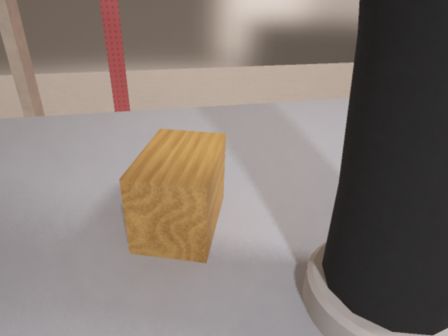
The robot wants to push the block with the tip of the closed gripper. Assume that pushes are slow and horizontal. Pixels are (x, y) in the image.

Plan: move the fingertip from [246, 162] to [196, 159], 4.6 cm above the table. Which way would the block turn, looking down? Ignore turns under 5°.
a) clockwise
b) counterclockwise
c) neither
b

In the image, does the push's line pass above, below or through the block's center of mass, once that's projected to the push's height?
Above it

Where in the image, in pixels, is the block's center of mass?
[181, 189]
